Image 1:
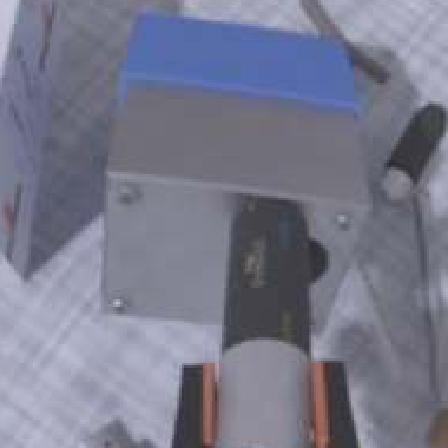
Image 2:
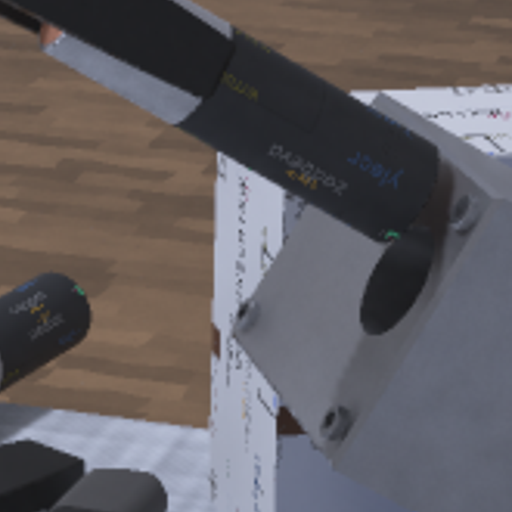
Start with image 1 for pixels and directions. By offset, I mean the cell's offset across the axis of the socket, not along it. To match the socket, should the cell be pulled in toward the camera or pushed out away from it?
Pushed out

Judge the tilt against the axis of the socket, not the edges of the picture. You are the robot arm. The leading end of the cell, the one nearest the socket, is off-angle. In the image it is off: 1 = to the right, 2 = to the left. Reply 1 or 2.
1

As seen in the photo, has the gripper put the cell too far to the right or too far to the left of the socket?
It has put it too far to the left.

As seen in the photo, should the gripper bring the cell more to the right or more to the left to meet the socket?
It should bring it more to the right.

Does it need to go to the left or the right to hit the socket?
right
